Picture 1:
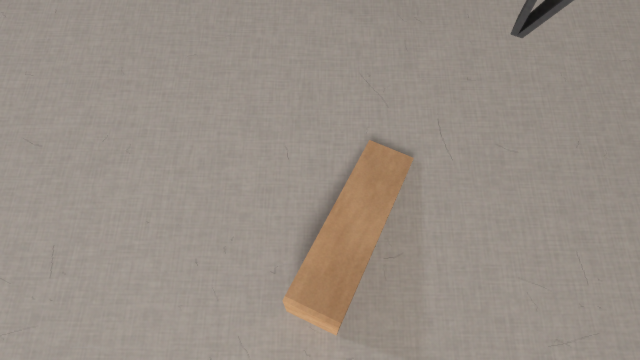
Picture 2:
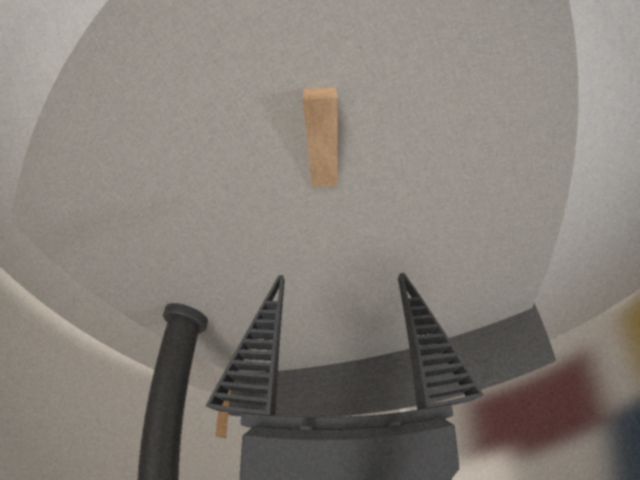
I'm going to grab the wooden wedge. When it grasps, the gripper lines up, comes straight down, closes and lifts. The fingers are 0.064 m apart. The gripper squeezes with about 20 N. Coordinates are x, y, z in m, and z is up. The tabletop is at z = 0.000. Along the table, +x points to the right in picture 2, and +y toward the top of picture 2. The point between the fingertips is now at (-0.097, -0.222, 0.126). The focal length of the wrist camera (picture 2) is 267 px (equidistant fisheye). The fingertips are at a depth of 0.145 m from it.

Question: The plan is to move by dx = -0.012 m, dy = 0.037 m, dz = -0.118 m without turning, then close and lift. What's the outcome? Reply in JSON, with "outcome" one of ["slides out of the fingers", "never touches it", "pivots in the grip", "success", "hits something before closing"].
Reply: {"outcome": "success"}
